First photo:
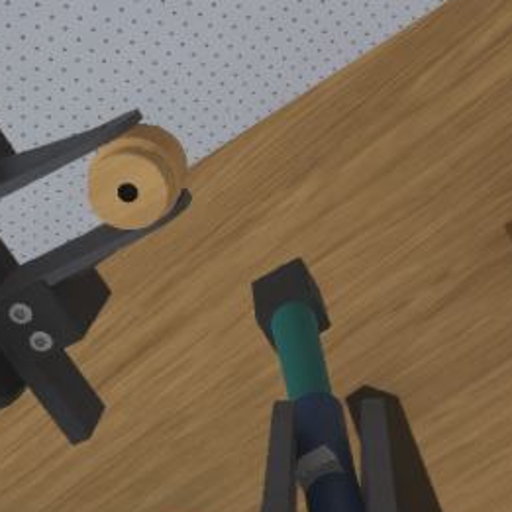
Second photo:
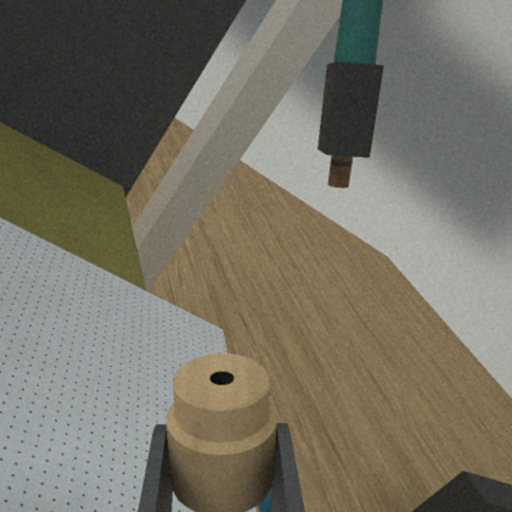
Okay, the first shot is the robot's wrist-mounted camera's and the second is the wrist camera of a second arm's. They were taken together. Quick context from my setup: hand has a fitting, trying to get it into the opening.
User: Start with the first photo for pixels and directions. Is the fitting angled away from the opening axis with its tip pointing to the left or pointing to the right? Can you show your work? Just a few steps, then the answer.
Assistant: Tip at (282, 274)
50 mm back along its center line: (316, 422)
If it were straight, that would be at (284, 424)
The difference has a component of 30.3 px to the right
At about 7.76 px/mm, that's 30.3 / 7.76 = 3.9 mm
Its tail end leans asin(3.9 / 50) = 4° that way, so its tip points to the left
Answer: left

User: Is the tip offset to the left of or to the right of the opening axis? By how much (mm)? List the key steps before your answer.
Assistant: Tip at (282, 274), opening at (127, 192)
Gap along the axis ≈ 26.9 mm
Pushed straight in, it lands at (282, 227)
Its miss has a component of 158.1 px to the right
Scale that way ≈ 4.82 px/mm
Offset = 158.1 / 4.82 = 32.8 mm
Answer: 32.8 mm right

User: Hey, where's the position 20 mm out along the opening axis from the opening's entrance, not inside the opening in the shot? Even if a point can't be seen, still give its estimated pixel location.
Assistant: (108, 223)

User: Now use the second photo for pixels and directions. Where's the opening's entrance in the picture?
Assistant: (221, 378)

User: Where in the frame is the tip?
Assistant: (338, 186)

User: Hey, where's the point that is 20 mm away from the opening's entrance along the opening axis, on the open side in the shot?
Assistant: (221, 269)

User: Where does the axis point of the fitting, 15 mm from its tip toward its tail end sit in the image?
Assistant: (349, 99)

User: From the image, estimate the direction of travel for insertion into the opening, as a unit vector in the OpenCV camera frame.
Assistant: [-0.03, 0.87, 0.49]

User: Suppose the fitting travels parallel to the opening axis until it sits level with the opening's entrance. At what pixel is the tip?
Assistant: (324, 312)
